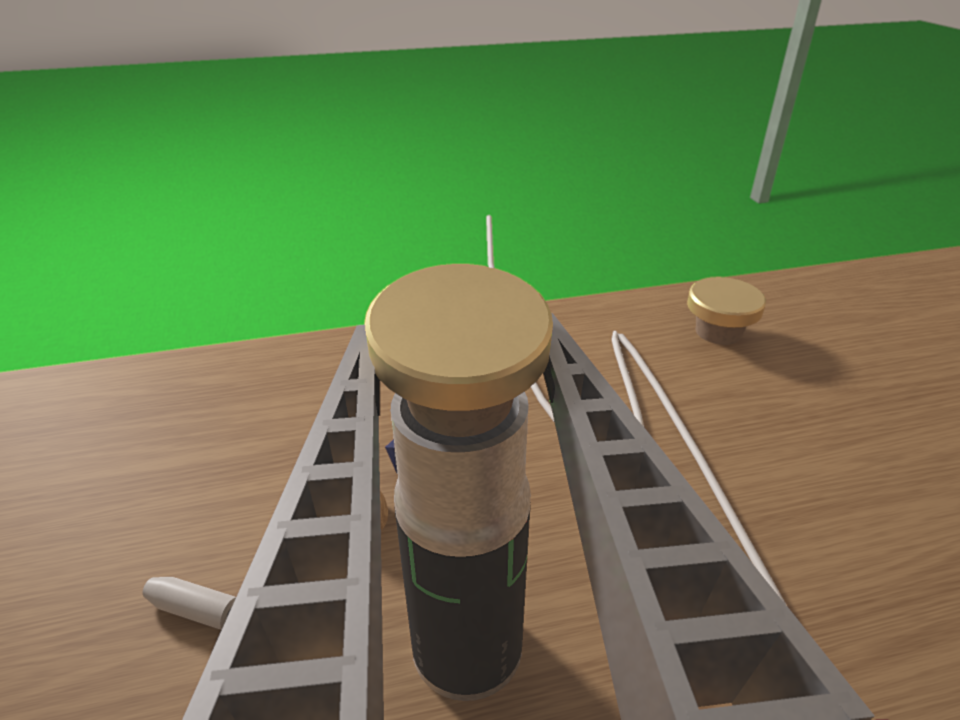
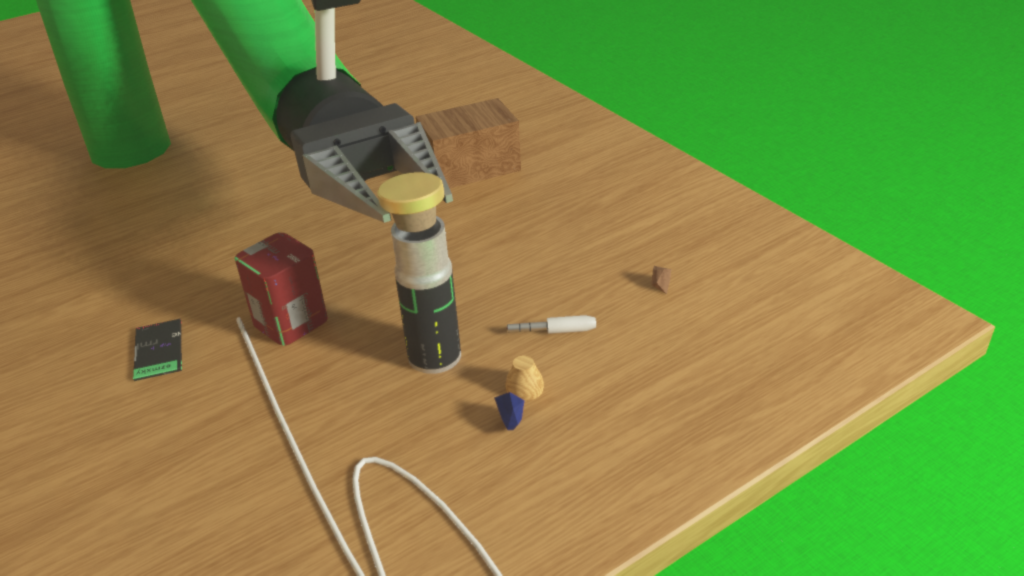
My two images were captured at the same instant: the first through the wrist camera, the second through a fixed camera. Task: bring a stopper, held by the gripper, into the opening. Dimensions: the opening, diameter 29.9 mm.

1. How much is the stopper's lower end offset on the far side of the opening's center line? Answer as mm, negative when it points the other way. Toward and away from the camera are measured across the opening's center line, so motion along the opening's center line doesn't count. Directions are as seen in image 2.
1.3

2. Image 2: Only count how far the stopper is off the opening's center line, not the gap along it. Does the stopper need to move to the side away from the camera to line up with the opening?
No

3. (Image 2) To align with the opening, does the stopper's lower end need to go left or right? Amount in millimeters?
0.6 mm right

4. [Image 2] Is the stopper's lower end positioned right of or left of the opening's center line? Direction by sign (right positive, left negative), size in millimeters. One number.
-0.6

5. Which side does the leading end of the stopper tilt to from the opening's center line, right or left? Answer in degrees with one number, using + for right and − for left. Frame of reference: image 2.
2

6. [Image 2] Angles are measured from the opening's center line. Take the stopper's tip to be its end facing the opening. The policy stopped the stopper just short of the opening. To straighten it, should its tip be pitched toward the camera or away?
Its tip should be pitched away from the camera.

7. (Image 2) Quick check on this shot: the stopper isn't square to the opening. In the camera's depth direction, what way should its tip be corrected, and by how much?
Away from the camera, 6°

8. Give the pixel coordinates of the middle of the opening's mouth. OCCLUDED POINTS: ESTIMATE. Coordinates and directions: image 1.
[459, 404]

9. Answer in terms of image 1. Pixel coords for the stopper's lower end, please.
[460, 396]

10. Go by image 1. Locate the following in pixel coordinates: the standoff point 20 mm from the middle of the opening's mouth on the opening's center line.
[457, 338]

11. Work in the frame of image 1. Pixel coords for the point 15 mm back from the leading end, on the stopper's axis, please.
[459, 351]

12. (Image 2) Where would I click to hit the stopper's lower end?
[416, 222]

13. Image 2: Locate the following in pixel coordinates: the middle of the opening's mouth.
[417, 227]

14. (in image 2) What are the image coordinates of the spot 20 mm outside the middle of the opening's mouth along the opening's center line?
[414, 201]

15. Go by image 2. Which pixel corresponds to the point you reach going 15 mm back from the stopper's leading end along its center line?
[412, 201]

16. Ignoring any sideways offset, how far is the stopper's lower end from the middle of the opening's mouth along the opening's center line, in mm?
3.5 mm

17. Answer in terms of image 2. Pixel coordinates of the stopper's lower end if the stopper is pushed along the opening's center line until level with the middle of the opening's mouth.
[416, 226]

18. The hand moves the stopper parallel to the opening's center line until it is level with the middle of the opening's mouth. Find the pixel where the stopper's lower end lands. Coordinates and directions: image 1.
[460, 407]

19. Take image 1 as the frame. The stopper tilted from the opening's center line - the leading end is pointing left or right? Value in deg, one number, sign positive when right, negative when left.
-1

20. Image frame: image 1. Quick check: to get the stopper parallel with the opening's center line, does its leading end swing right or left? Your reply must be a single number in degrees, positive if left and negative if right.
-1

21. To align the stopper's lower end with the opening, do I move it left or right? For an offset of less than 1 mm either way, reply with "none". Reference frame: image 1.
none
